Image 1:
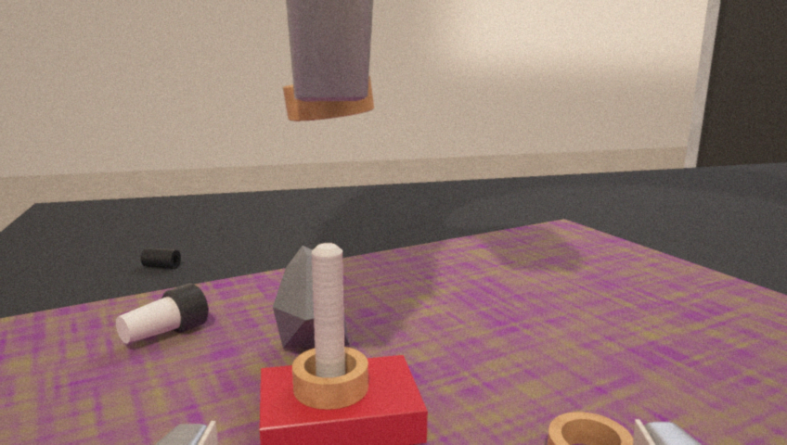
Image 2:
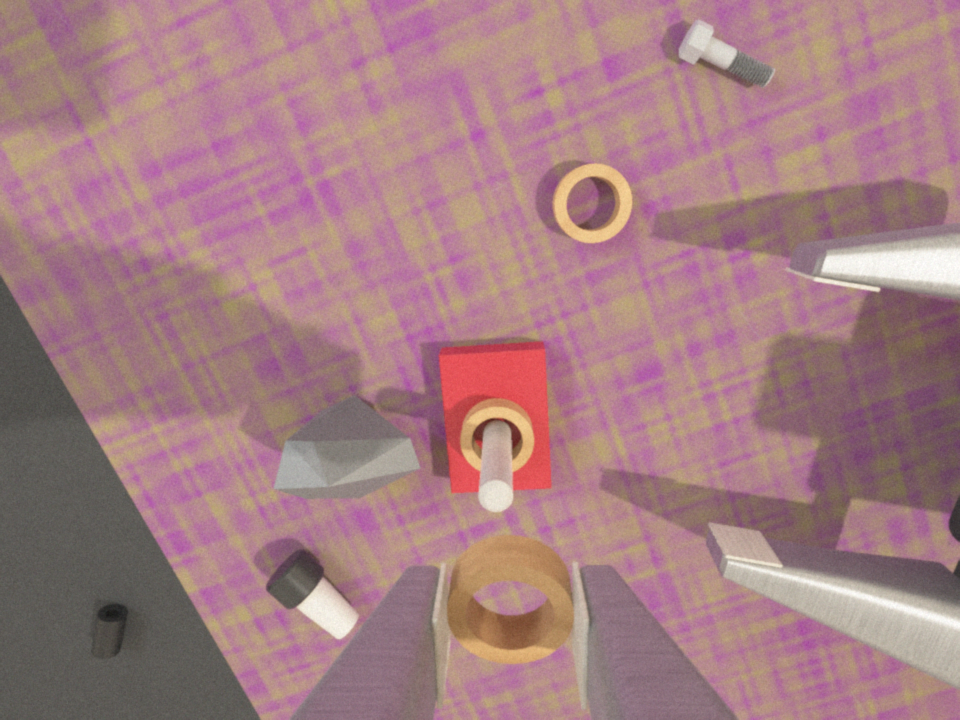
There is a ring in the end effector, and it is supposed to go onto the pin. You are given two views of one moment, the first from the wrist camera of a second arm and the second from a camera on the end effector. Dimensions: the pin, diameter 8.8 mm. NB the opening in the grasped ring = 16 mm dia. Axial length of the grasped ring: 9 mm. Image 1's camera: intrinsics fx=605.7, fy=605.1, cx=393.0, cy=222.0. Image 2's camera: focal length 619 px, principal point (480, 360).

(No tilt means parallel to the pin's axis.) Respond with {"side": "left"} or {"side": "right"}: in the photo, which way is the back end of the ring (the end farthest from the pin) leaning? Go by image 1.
{"side": "left"}
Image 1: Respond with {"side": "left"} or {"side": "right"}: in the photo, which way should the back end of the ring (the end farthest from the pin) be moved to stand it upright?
{"side": "right"}
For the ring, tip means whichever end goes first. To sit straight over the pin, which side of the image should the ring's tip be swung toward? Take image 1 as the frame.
Left
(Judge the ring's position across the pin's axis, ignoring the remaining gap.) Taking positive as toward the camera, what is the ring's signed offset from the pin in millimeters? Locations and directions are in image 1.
+3.2 mm
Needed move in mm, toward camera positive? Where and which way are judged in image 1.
-3.2 mm
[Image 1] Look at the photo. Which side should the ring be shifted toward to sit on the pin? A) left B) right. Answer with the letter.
A
